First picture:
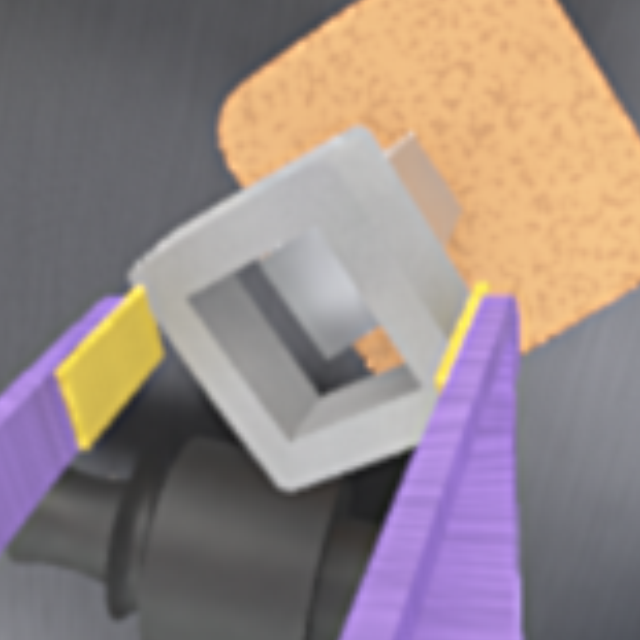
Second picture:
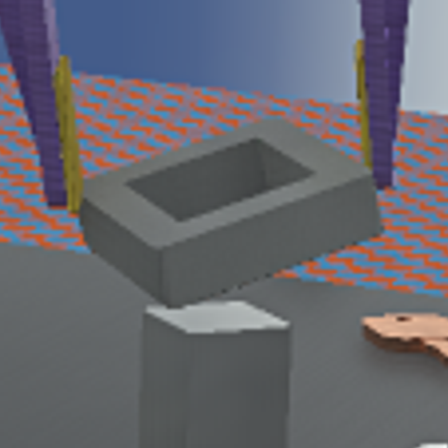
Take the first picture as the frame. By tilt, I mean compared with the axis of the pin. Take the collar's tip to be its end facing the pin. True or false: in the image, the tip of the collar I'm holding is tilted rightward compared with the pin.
True

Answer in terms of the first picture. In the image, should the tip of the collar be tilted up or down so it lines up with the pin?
down

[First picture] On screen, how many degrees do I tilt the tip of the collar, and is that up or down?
11°, down

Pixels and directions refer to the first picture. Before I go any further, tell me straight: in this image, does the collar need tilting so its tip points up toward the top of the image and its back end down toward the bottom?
No

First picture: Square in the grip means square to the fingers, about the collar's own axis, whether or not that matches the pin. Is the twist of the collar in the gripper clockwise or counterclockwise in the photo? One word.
counterclockwise

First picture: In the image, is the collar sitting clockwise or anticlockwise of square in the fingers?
anticlockwise

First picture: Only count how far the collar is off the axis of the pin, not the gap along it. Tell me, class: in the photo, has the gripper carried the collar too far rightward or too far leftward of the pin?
It has carried it too far rightward.

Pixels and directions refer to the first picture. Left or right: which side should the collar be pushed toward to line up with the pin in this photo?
left

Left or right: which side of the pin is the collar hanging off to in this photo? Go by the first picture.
right

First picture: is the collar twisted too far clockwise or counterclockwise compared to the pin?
clockwise

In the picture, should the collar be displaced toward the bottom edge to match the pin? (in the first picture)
Yes

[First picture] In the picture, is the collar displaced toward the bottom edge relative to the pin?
No
